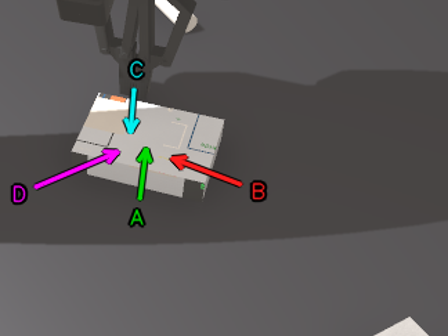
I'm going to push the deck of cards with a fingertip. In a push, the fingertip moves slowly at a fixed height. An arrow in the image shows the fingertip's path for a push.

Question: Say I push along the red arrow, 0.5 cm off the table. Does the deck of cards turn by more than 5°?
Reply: No
